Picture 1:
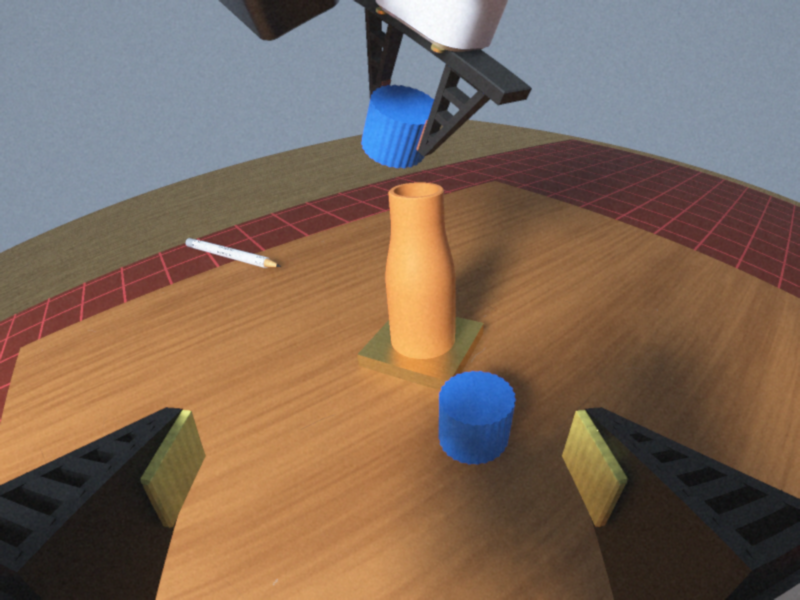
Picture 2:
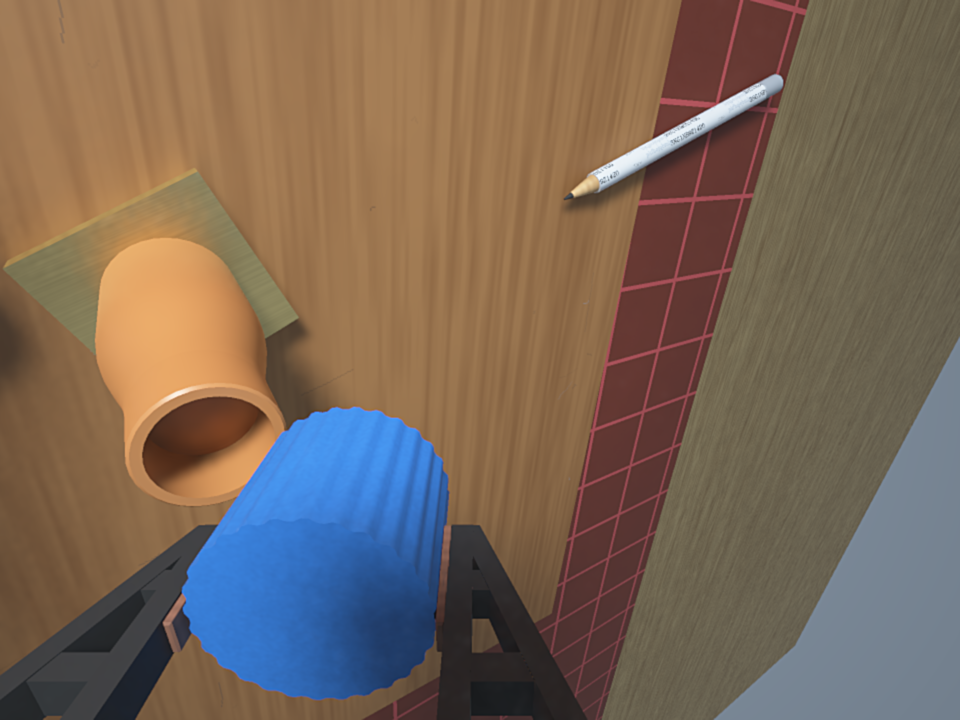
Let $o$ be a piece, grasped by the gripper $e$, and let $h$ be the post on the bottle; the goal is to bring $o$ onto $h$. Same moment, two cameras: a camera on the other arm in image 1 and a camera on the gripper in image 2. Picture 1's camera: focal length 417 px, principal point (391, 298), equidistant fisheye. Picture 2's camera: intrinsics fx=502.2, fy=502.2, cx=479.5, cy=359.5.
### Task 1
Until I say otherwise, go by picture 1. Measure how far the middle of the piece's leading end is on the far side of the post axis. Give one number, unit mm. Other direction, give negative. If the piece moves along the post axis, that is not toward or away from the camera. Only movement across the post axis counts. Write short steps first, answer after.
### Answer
Picture 1: leading end at (393, 146), post at (416, 189)
Picture 2: leading end at (357, 487), post at (212, 448)
Let g be the gap along the axis, d the offset away from picture 1's camera, and s the offset to the right in picture 1
s ≈ -9.0 mm
In picture 1 it looks 21.9 mm out along the axis: 0.96 g + 0.29 d + 0.01 s = 21.9
In picture 2 it looks 19.5 mm across the axis (right is positive): 0.79 d - 0.62 s = 19.5
Solving: g = 17.6 mm, d = 17.6 mm
Answer: +17.6

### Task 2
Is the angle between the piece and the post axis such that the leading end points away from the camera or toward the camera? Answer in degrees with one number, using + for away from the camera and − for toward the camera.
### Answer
+29

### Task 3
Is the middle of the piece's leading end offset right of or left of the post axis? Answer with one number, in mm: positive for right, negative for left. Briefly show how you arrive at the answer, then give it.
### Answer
Leading end at (393, 146), post at (416, 189)
Gap along the axis ≈ 17.5 mm
Pushed straight on, it lands at (396, 180)
Its miss has a component of 18.9 px left
Scale that way ≈ 2.11 px/mm
Offset = 18.9 / 2.11 = 9.0 mm
Answer: -9.0

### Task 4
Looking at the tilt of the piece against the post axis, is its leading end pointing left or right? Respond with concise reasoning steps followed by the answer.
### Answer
Leading end at (393, 146)
20 mm back along its center line: (403, 113)
If it were straight, that would be at (390, 105)
The difference has a component of 12.0 px right
At about 2.19 px/mm, that's 12.0 / 2.19 = 5.5 mm
Its rear end leans asin(5.5 / 20) = 16° that way, so its leading end points left
Answer: Left

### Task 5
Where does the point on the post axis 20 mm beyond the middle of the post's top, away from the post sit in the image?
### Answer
(413, 147)

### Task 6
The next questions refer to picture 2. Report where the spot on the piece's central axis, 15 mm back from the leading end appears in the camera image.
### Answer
(334, 553)

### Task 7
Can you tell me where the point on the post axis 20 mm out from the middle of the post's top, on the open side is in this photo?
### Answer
(232, 522)

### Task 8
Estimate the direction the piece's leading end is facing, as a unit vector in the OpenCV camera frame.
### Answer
[0.00, -0.40, 0.92]

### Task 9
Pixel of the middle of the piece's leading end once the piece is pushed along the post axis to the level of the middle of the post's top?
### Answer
(326, 434)

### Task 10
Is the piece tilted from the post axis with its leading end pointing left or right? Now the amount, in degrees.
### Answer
Right, 31°
